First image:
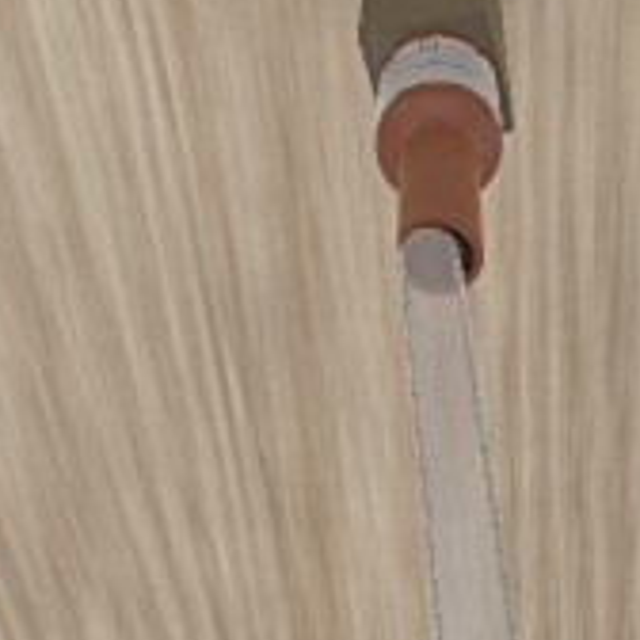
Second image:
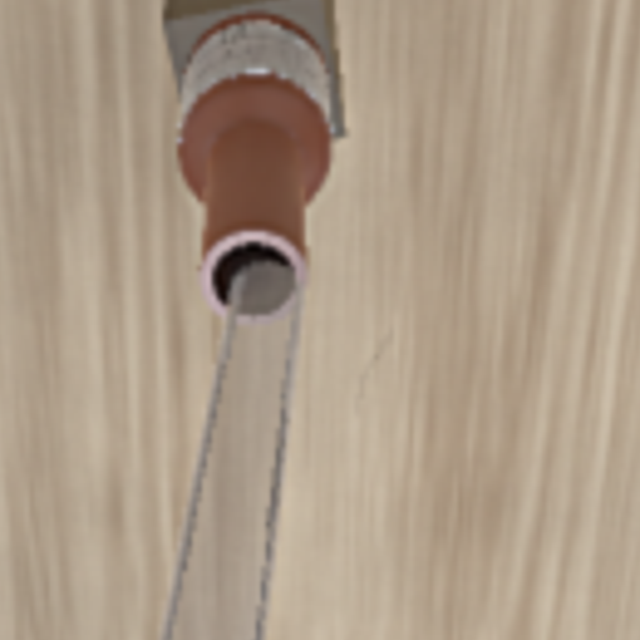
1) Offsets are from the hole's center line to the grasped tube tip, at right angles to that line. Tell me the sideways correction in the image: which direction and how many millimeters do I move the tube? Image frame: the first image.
Right, 2 mm
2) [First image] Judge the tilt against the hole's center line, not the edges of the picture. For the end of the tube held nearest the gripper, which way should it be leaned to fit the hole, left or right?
left
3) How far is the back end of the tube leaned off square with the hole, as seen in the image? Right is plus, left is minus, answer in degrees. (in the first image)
4°
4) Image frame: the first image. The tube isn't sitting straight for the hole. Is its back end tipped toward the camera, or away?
Away
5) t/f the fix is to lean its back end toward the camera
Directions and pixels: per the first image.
true
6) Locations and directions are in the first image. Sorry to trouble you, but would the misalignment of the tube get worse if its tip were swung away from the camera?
No
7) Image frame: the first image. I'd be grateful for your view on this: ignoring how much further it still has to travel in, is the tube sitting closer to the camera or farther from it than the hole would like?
closer
